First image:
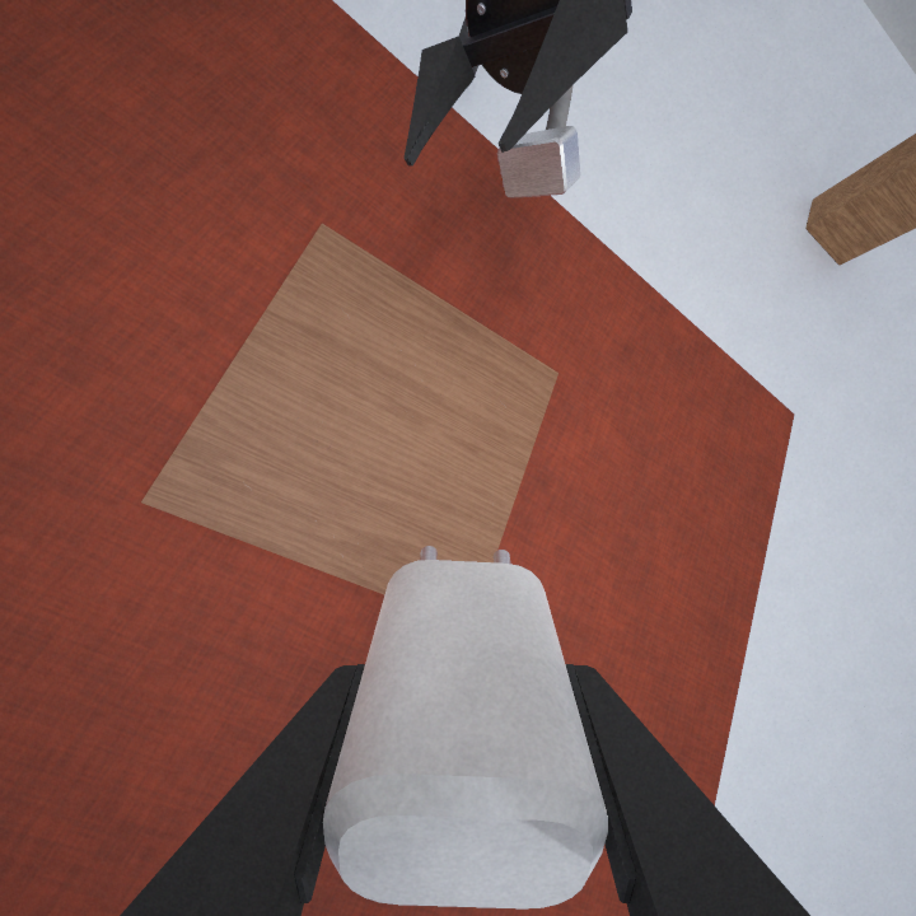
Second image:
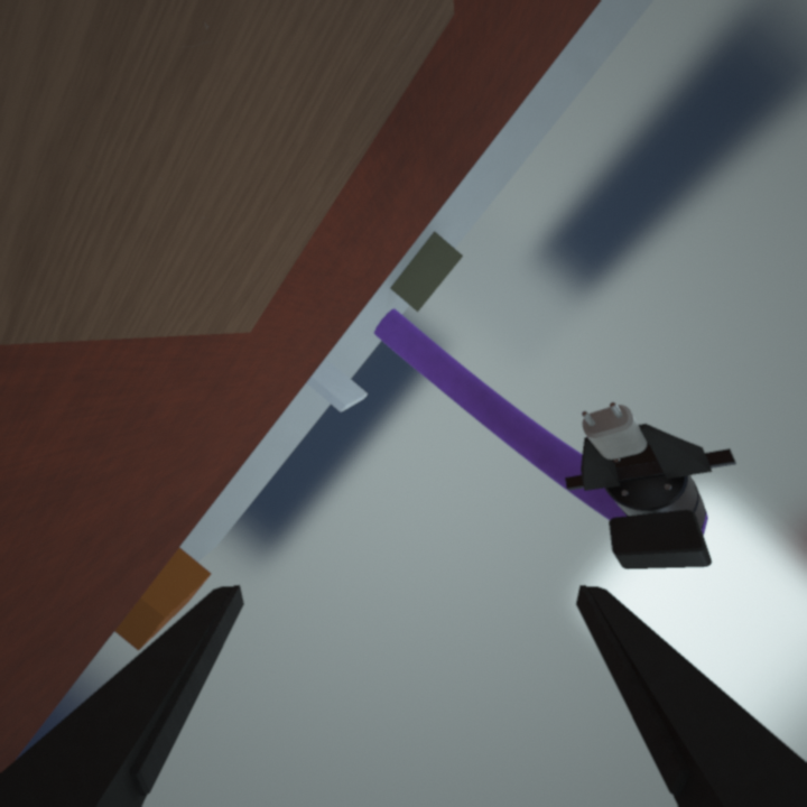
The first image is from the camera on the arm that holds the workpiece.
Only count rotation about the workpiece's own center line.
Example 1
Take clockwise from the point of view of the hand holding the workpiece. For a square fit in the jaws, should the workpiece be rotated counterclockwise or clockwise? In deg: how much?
counterclockwise, 3°
